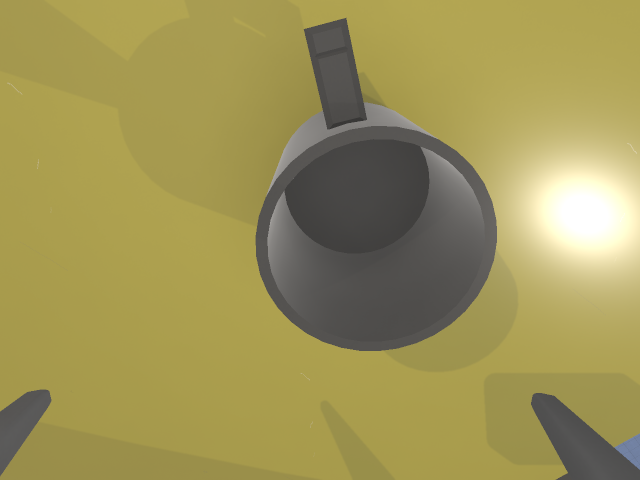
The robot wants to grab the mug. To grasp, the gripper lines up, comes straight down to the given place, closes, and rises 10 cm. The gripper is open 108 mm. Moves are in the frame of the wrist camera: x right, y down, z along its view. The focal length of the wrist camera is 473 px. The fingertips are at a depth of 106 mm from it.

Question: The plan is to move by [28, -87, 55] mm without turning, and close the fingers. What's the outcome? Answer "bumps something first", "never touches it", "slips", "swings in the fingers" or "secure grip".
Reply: secure grip

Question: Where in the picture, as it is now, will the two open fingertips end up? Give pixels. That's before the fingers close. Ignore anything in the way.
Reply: [226, 86] and [542, 90]

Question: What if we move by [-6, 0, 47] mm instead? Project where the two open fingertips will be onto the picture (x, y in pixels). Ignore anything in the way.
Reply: [115, 348] and [449, 350]

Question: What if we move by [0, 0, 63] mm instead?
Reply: [152, 338] and [454, 340]

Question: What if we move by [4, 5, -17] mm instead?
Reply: [22, 451] and [594, 455]
